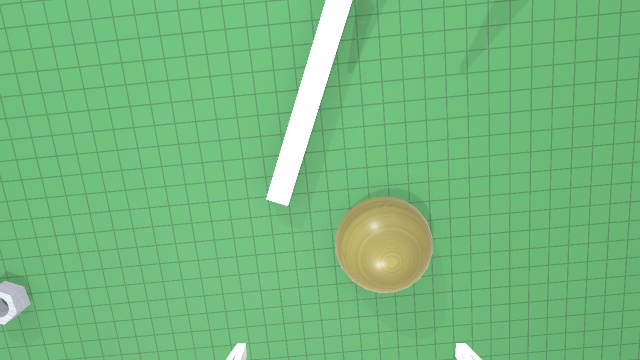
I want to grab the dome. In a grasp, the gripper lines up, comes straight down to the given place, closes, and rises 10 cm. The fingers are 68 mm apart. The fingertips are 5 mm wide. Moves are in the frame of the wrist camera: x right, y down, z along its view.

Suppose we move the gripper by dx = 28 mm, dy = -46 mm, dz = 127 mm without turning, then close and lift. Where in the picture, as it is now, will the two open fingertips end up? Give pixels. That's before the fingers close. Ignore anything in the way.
(326, 193) and (428, 193)

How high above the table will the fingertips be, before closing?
26 mm

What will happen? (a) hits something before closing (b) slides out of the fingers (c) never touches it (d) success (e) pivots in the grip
c

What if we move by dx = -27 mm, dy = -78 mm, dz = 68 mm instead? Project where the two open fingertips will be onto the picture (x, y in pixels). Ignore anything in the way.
(219, 136) and (353, 135)
